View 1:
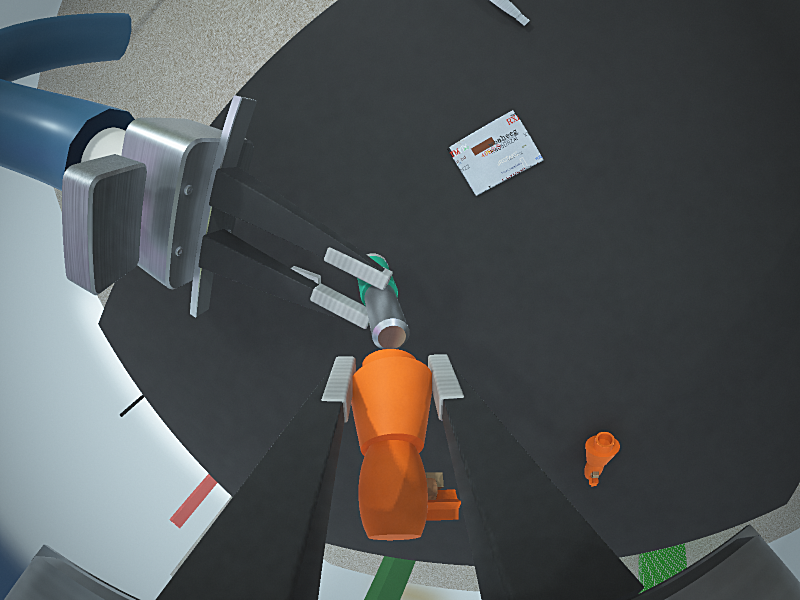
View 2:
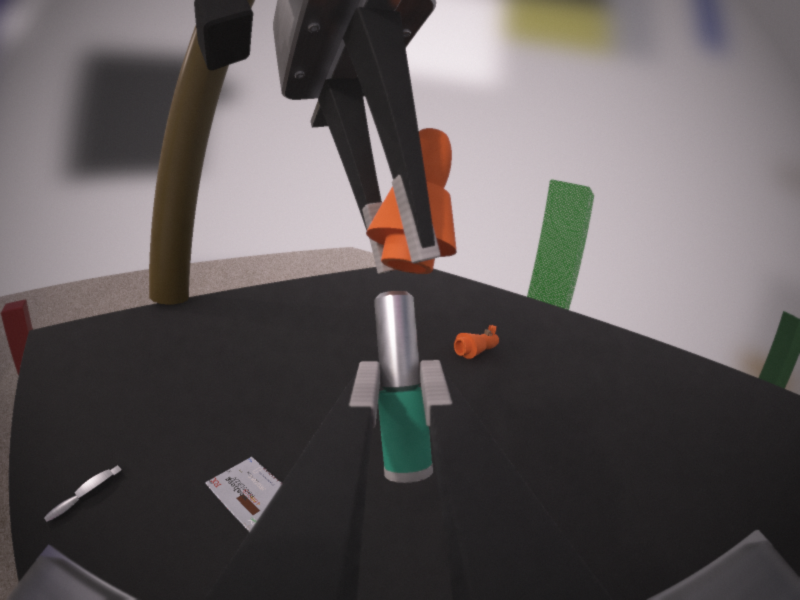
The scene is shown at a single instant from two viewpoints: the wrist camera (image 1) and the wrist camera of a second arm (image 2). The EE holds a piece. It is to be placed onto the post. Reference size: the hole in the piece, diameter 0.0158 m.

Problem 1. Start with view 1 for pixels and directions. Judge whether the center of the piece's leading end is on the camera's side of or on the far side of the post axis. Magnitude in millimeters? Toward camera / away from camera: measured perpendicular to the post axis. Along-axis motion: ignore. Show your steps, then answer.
View 1: leading end at (390, 365), post at (391, 337)
View 2: leading end at (406, 266), post at (393, 293)
Let g be the gap along the axis, d the offset away from view 1's camera, and s the offset to the right in view 1
s ≈ -3.6 mm
In view 1 it looks 10.1 mm out along the axis: 0.58 g + 0.81 d + 0.02 s = 10.1
In view 2 it looks 10.3 mm out along the axis: 0.98 g - 0.11 d - 0.15 s = 10.3
Solving: g = 10.5 mm, d = 5.0 mm
Answer: 5.0 mm to the far side

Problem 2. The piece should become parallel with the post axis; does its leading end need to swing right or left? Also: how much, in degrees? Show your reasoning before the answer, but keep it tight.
Leading end at (390, 365)
50 mm back along its center line: (393, 496)
If it were straight, that would be at (420, 478)
The difference has a component of 33.1 px left
At about 3.51 px/mm, that's 33.1 / 3.51 = 9.4 mm
Its rear end leans asin(9.4 / 50) = 11° that way, so its leading end points right
Answer: 11° left

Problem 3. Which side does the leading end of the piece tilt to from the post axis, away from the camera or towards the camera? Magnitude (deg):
12° towards

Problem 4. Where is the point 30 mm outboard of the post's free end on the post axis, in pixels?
(407, 389)

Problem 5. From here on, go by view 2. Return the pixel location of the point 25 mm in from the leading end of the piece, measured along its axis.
(418, 209)

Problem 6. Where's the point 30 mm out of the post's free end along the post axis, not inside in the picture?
(387, 222)

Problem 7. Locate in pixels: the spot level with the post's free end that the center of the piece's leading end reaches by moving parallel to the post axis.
(409, 292)

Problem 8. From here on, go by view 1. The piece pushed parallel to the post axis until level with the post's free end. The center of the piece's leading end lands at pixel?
(385, 349)

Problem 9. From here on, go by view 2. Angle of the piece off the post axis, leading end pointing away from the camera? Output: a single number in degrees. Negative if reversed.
2
